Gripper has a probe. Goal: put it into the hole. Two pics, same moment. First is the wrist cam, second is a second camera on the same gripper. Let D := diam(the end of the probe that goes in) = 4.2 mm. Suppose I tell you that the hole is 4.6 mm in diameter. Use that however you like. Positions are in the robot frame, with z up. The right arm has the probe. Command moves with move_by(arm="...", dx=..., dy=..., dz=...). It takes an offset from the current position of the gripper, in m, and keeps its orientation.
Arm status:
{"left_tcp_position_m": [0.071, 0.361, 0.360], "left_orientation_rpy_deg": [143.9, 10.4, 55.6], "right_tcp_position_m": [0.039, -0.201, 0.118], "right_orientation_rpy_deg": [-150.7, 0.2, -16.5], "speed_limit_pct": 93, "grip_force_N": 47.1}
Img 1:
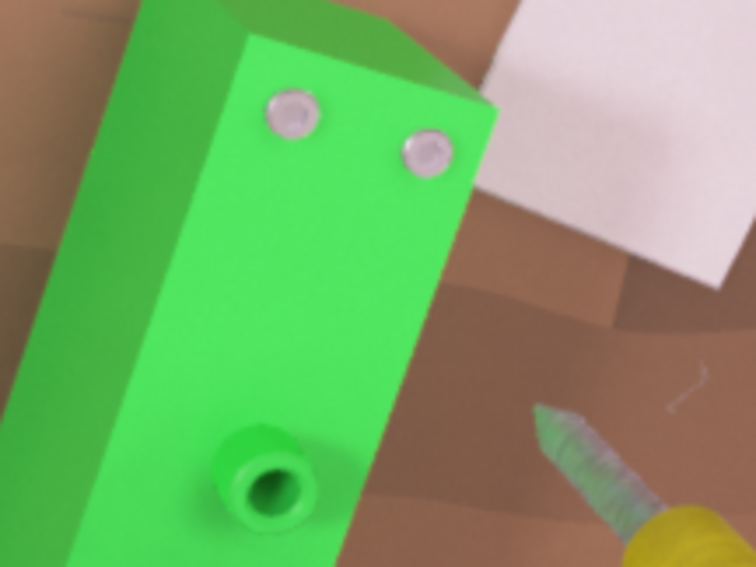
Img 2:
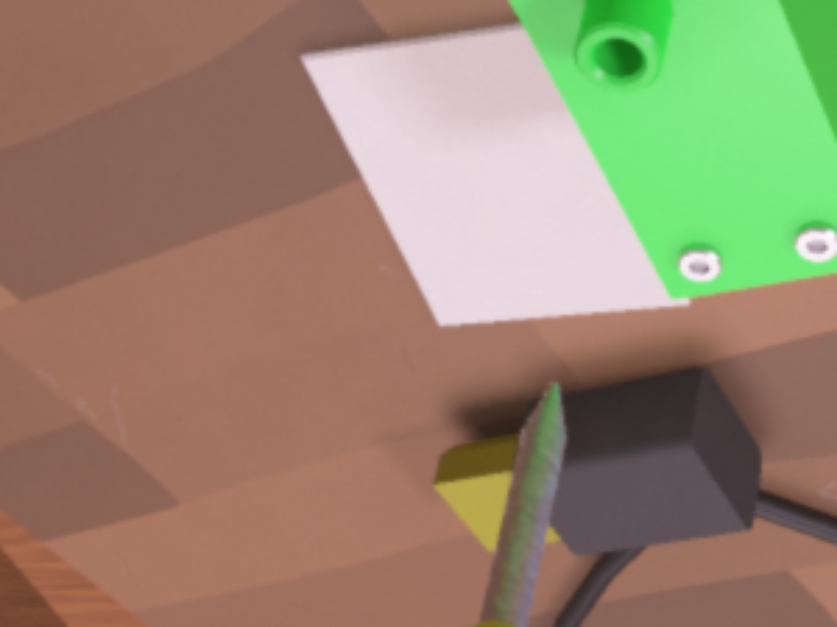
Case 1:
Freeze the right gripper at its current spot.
move_by(arm="right", dx=0.000, dy=0.000, dz=0.000)

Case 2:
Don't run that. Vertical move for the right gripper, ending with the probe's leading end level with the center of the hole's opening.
move_by(arm="right", dx=0.000, dy=0.000, dz=-0.020)
